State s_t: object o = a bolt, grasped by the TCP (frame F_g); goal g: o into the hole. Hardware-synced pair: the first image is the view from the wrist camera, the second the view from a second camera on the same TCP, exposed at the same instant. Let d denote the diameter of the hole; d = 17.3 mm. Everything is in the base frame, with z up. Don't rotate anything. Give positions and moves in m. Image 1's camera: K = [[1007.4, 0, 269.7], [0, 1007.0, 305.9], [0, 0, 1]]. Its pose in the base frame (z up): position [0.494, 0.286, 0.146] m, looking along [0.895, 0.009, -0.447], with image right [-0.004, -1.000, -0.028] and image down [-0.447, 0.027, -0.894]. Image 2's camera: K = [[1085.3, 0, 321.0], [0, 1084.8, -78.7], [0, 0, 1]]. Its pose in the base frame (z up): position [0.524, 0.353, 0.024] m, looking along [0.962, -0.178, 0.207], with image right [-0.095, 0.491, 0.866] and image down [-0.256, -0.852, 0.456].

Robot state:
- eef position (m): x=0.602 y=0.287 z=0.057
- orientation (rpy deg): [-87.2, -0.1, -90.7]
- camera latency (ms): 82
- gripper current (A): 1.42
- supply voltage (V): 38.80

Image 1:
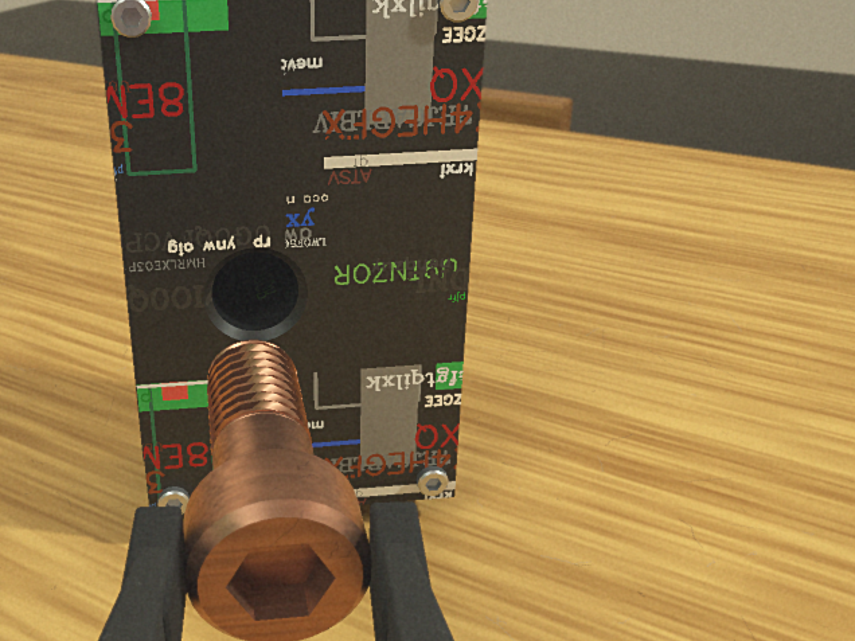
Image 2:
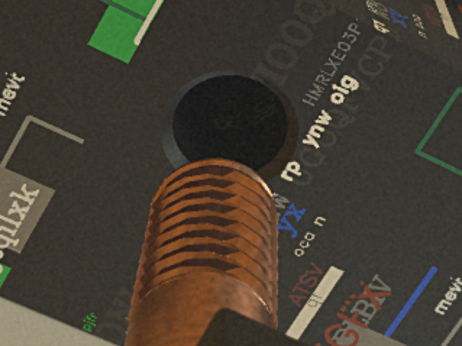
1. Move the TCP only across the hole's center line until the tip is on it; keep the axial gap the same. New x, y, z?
x=0.602 y=0.284 z=0.060
